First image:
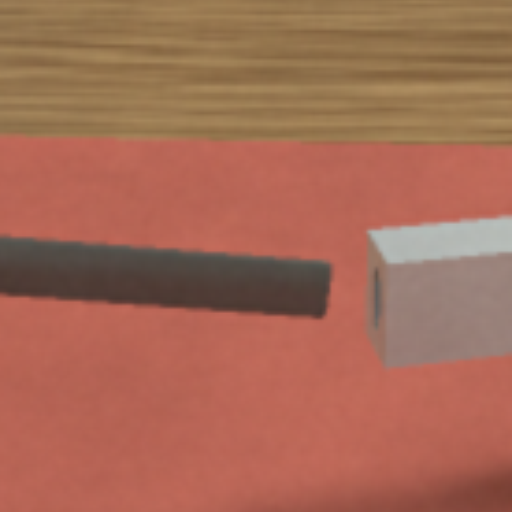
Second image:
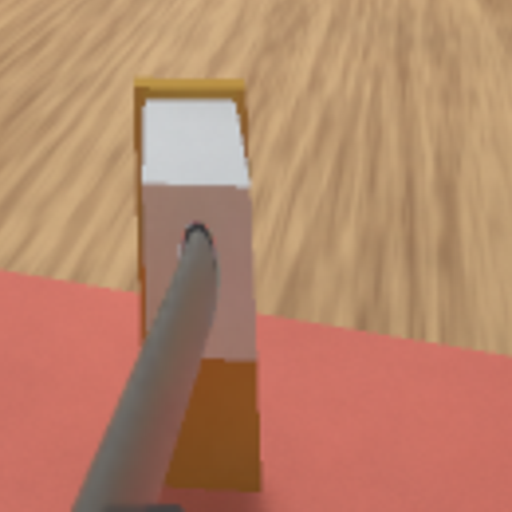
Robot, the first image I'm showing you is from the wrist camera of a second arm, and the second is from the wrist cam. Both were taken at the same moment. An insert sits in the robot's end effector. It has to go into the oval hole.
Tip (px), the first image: (328, 290)
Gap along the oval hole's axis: 8.3 mm
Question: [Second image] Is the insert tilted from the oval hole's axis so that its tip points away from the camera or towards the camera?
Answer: Away
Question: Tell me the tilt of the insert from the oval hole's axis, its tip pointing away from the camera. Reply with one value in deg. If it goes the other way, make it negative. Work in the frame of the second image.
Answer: 7.1
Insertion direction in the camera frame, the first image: [0.97, -0.10, 0.21]
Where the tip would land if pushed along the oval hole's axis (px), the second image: (198, 247)
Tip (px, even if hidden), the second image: (200, 280)
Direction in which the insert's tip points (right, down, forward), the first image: [0.99, 0.07, 0.14]
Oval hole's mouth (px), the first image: (376, 299)
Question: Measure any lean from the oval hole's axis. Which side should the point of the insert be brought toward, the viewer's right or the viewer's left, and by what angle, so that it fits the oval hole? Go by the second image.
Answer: The viewer's left, 8.4°
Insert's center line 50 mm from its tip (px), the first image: (27, 267)
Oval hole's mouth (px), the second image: (199, 271)
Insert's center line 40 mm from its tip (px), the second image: (142, 439)
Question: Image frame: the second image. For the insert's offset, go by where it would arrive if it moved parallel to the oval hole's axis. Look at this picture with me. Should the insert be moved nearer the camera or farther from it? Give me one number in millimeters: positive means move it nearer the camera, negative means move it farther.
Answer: -2.7 mm
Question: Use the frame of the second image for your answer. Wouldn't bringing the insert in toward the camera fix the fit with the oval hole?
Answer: No
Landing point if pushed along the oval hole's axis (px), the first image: (376, 285)
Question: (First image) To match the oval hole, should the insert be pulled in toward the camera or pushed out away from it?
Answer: Pushed out
